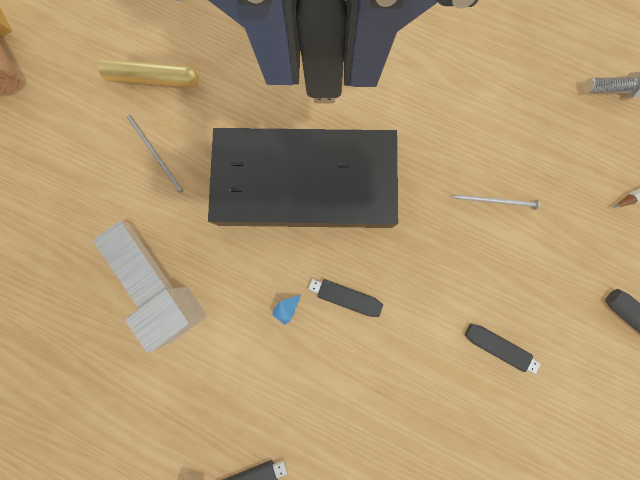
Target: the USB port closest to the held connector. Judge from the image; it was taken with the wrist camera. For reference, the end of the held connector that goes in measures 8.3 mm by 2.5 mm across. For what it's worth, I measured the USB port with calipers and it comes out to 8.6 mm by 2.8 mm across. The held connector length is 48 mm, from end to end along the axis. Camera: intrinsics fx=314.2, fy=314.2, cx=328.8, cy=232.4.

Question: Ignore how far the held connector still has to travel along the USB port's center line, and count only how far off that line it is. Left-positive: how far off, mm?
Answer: 11 mm
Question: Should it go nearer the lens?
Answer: No
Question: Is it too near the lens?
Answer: Yes
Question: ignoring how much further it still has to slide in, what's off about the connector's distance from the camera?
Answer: it's too close
